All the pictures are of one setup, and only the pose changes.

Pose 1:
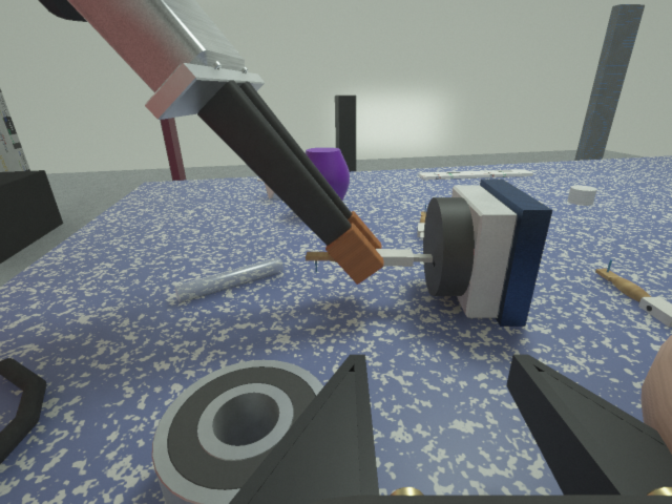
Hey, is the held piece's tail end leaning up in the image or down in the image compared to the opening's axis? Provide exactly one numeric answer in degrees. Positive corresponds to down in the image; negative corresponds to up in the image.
-1
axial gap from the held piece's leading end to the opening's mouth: 1.3 mm

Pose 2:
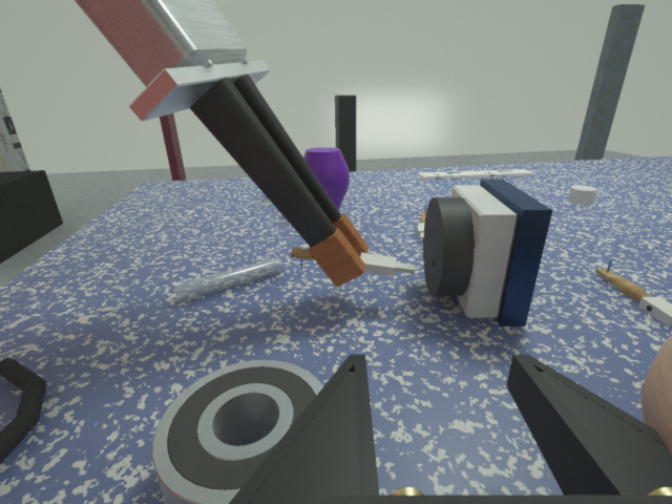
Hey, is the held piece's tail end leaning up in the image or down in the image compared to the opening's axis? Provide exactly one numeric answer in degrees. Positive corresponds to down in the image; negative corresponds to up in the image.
-8
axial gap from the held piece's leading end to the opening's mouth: 9.5 mm

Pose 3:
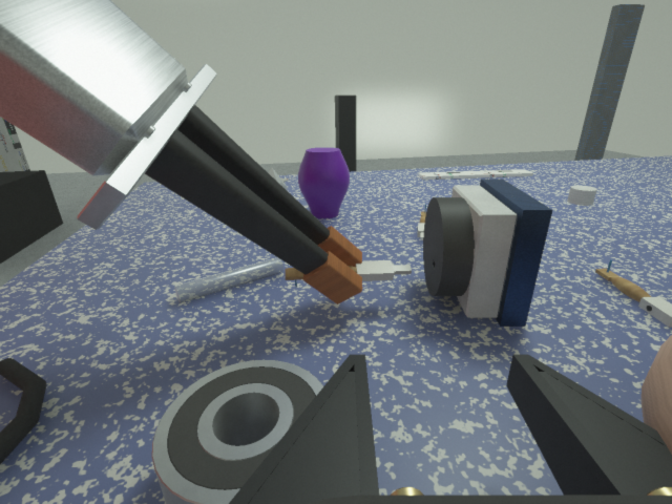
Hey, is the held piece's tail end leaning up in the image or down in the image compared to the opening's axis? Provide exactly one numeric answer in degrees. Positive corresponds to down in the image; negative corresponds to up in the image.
+2
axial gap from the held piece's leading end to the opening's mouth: 11.1 mm

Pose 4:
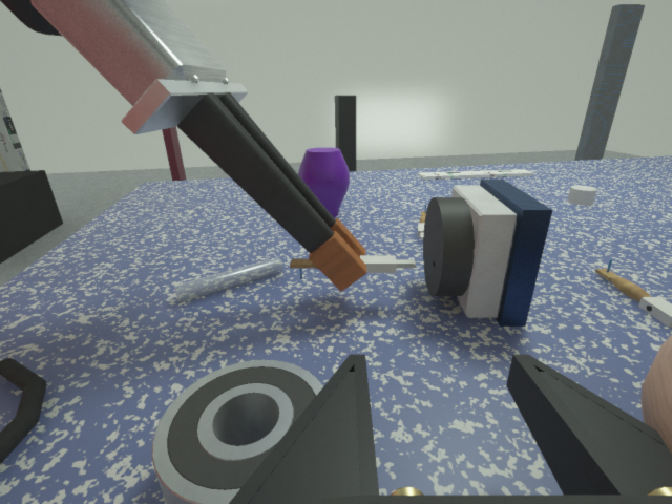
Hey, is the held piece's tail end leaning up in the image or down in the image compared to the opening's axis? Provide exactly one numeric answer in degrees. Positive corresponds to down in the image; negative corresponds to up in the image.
0
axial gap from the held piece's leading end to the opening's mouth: 9.1 mm

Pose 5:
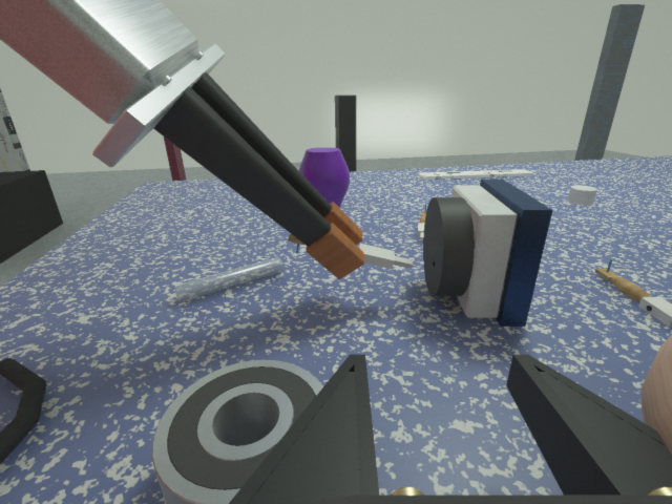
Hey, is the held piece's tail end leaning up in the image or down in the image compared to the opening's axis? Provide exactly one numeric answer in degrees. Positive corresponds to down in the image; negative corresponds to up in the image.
-13
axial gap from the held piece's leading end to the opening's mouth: 10.7 mm

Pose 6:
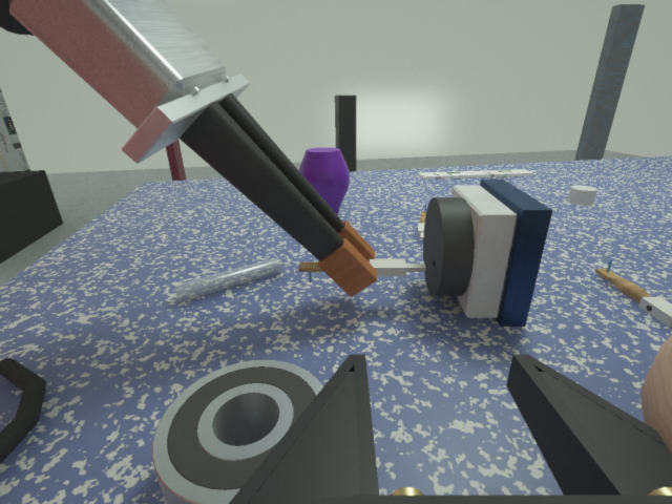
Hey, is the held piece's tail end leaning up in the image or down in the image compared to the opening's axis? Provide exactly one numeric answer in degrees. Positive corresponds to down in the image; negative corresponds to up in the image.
0
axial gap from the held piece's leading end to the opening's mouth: 4.5 mm

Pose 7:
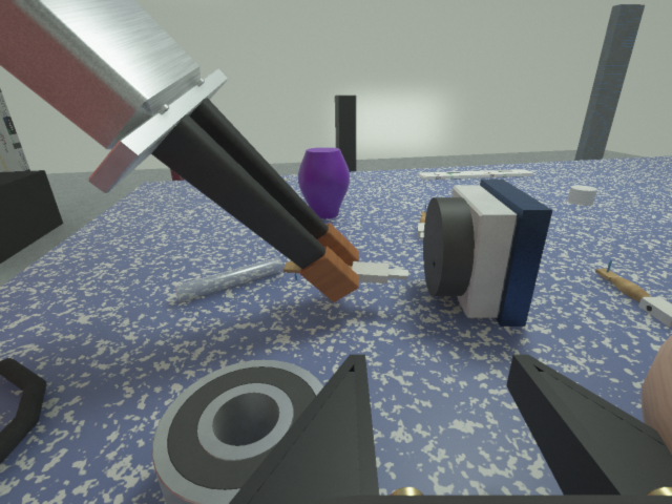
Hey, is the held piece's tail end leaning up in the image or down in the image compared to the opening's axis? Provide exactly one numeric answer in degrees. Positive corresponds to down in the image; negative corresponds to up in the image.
-3
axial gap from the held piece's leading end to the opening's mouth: 13.0 mm

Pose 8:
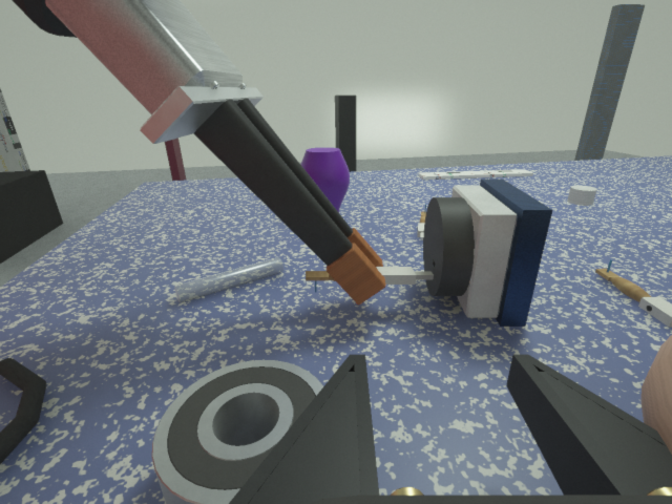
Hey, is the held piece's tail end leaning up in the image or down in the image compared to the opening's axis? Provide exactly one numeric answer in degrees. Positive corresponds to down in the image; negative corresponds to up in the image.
0
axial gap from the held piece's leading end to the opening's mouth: 1.0 mm
